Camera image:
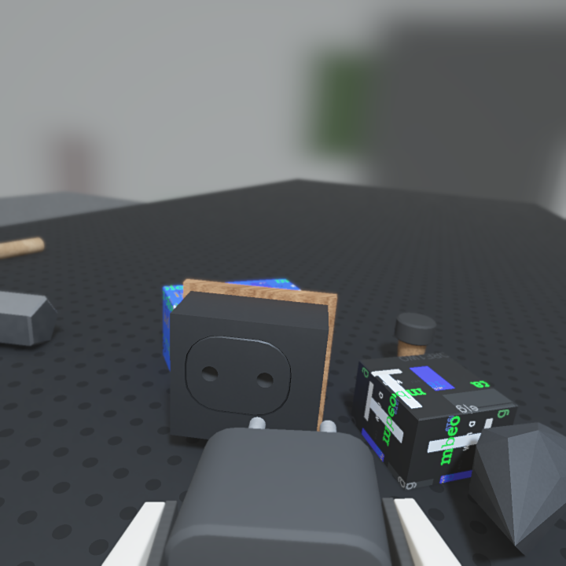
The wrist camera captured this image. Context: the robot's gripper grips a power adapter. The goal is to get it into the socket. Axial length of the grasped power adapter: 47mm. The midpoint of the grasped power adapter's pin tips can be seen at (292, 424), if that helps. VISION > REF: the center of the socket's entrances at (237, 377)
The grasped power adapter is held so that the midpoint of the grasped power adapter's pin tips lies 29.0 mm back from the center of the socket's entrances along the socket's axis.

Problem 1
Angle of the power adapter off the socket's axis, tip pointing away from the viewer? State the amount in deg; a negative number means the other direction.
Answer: 1
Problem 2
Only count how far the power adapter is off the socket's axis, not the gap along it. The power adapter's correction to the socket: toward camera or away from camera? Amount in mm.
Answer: Away from camera, 7.4 mm.
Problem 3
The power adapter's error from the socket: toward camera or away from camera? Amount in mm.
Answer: Toward camera, 7.4 mm.
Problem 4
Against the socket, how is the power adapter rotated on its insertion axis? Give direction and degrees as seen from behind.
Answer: Anticlockwise 5°
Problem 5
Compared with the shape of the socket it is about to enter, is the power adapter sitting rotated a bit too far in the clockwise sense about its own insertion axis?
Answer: No
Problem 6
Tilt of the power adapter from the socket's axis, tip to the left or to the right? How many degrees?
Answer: 0°
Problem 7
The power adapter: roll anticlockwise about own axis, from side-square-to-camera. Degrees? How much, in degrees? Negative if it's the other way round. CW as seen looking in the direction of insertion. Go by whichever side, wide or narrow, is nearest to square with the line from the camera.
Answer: 5
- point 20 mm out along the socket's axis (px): (224, 410)
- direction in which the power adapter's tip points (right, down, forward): [0.08, -0.29, 0.95]
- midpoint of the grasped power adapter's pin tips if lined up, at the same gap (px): (217, 429)
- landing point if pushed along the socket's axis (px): (298, 372)
